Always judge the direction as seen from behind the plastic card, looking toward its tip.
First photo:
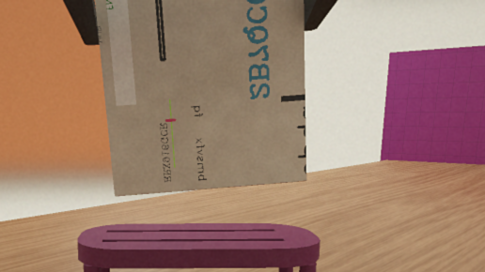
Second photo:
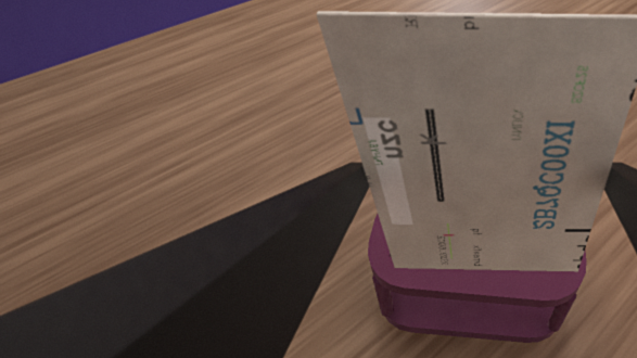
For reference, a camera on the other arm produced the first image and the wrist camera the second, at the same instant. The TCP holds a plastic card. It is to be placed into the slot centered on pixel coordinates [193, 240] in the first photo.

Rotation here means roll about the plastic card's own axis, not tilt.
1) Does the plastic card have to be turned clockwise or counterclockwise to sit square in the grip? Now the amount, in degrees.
counterclockwise, 1 degree
